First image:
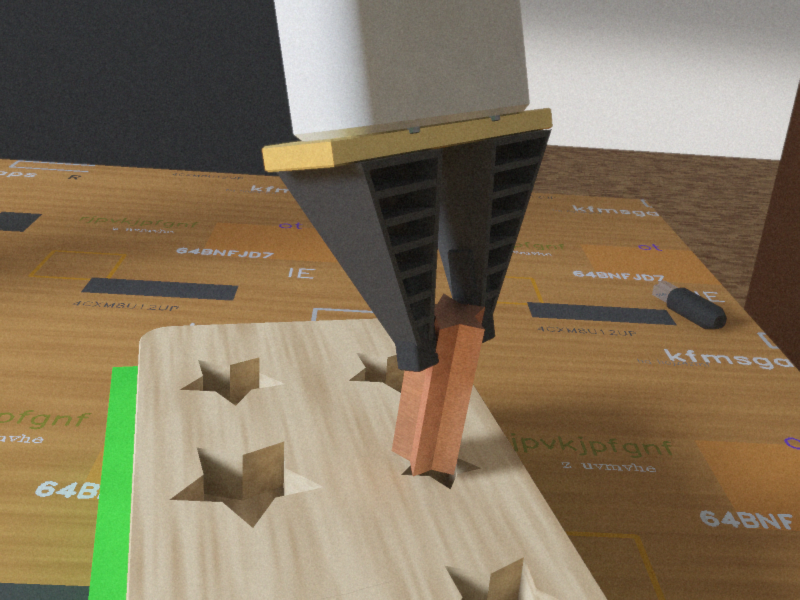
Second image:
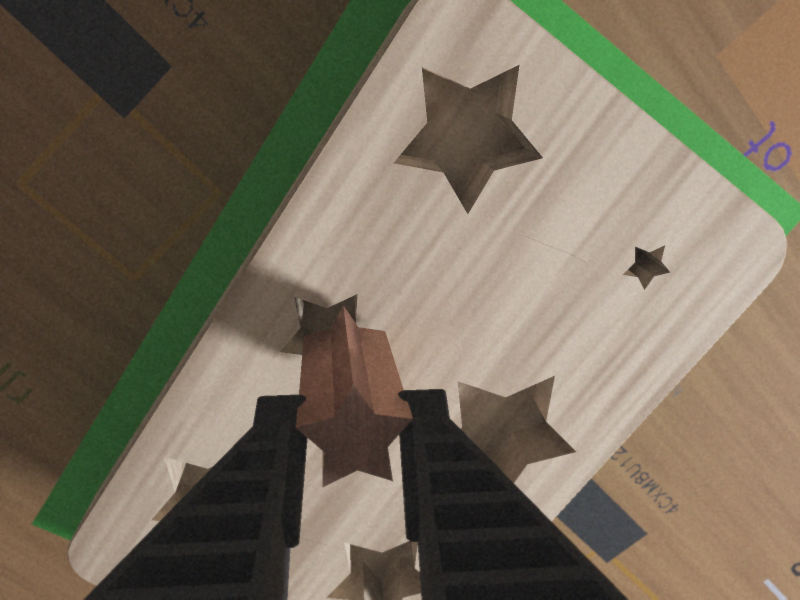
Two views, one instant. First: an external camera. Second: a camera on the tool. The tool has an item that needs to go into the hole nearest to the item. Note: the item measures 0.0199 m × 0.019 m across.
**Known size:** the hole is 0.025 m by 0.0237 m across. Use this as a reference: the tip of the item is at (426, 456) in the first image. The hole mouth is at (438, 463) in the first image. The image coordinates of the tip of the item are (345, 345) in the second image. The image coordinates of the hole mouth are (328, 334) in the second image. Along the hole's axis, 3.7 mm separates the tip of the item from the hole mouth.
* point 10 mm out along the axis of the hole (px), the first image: (441, 435)
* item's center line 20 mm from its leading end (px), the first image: (436, 402)
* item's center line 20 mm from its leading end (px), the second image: (348, 376)
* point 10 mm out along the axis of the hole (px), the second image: (327, 352)
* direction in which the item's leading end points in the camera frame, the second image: [-0.12, -0.26, 0.96]
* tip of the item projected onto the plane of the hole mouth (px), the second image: (345, 339)
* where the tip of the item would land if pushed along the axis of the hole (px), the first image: (425, 467)
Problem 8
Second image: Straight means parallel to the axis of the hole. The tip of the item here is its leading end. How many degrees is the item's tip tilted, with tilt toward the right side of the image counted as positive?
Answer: -1.7°
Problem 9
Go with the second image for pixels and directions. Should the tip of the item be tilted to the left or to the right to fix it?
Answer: The tip should be tilted to the right.
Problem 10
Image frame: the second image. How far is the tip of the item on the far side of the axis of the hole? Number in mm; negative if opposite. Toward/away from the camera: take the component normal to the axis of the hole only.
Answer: 1.3
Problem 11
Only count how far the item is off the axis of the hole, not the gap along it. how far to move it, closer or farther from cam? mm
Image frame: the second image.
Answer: closer, 1.3 mm
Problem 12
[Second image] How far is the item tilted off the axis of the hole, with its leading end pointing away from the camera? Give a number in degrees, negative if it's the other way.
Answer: 6.8
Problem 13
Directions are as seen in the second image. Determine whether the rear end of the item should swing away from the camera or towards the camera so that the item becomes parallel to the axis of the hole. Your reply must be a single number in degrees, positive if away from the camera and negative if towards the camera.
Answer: 6.8
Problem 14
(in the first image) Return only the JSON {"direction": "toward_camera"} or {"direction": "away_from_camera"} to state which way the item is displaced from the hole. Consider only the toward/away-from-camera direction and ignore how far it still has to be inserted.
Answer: {"direction": "toward_camera"}
